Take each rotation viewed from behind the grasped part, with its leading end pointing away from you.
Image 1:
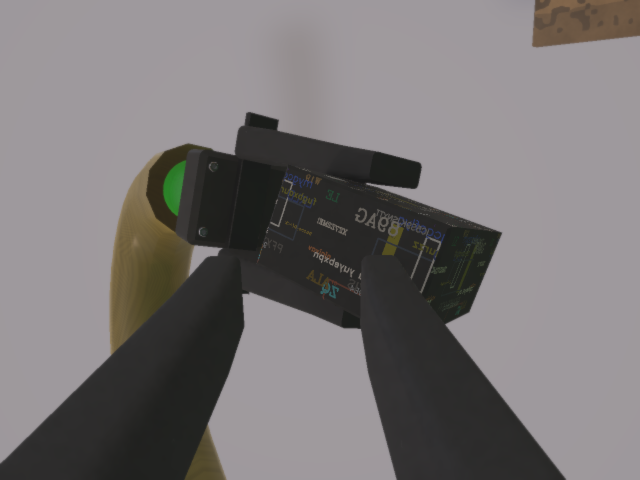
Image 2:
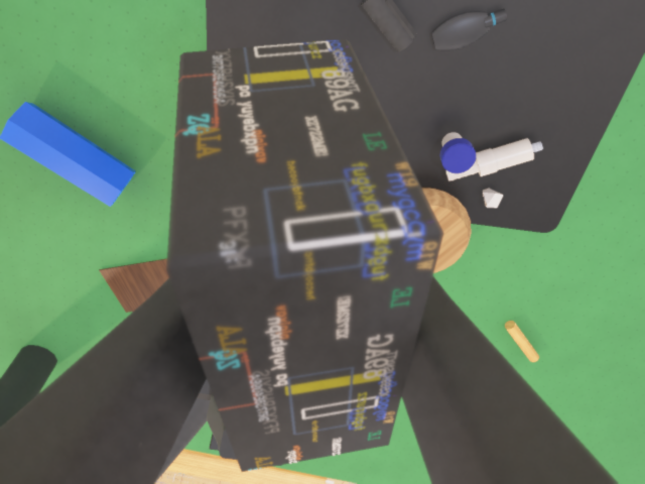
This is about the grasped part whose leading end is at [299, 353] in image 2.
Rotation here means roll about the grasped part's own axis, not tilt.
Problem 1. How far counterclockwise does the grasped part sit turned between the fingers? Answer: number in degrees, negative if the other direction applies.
10.0
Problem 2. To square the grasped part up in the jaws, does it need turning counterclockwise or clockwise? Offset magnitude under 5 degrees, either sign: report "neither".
clockwise
